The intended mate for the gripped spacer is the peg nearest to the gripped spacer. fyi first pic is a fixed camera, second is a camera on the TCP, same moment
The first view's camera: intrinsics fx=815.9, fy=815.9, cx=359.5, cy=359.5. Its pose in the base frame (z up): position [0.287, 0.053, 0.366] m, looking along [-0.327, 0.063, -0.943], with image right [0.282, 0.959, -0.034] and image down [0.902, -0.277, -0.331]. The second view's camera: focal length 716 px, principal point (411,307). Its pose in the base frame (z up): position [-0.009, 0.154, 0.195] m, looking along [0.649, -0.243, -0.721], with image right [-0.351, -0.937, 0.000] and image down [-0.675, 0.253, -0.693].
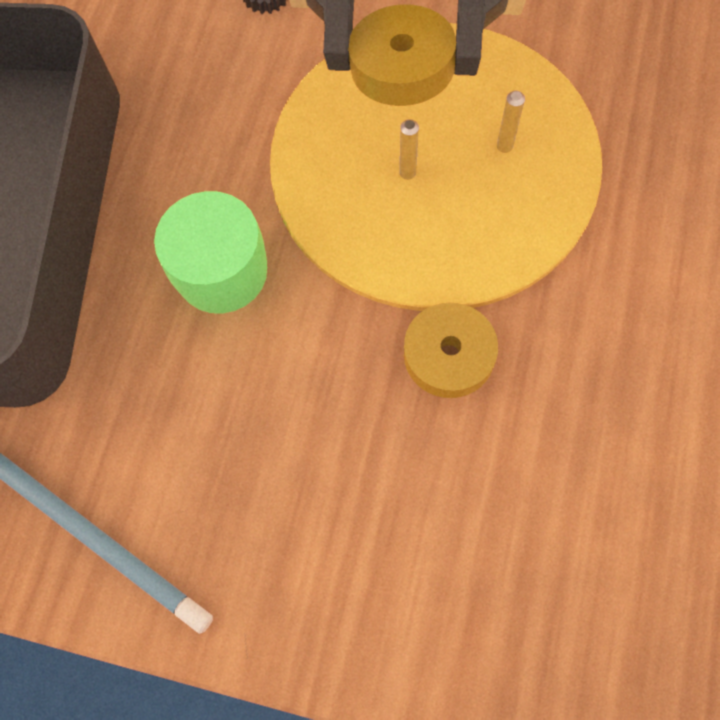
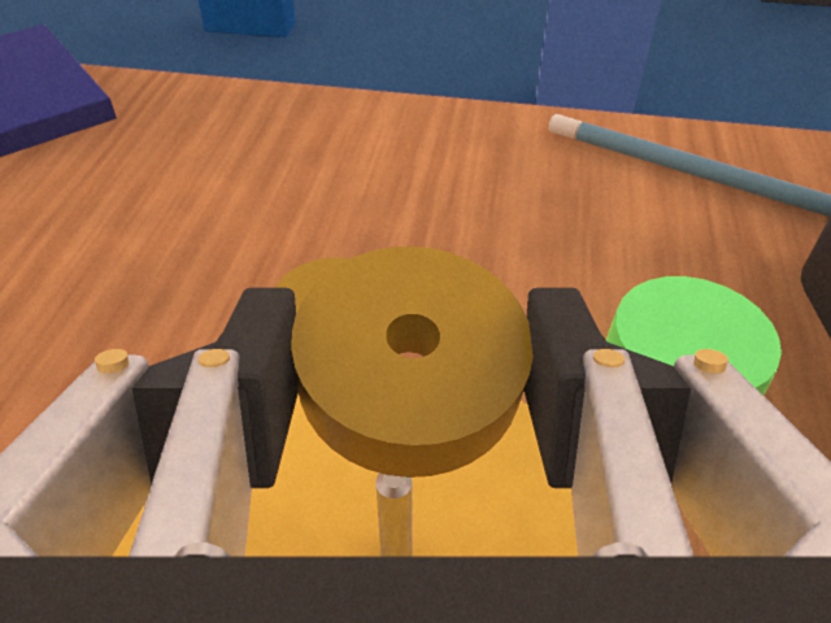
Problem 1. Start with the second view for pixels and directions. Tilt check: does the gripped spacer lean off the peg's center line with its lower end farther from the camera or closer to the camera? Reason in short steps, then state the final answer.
If it were straight, the gripped spacer would be seen about 39° from end-on
It's seen about 32° from end-on
Its upper end leans 39 - 32 = 7° closer to the camera, so its lower end points farther from the camera
Final answer: Farther

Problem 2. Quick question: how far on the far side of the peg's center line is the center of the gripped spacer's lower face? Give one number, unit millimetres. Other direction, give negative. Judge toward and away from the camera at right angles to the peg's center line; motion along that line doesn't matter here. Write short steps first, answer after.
The second view: lower end at (409,373), peg at (393,478)
The first view: lower end at (402,66), peg at (409,124)
Let g be the gap along the axis, d the offset away from the second view's camera, and s the offset to the right in the second view
s ≈ 3.8 mm
In the second view it looks 19.5 mm out along the axis: 0.51 g + 0.86 d - 0.02 s = 19.5
In the first view it looks 23.0 mm out along the axis: 0.58 g - 0.81 d = 23.0
Solving: g = 39.1 mm, d = -0.4 mm
Final answer: -0.4
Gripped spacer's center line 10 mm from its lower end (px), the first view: (402,47)
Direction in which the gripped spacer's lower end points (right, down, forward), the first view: [0.07, 0.43, 0.90]
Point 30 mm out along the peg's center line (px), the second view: (391,401)
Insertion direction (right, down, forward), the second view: [0.00, 0.69, 0.72]
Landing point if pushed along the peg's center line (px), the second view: (410,479)
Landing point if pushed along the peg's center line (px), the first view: (401,123)

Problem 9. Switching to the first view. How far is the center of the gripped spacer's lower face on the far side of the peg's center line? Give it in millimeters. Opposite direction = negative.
0.4
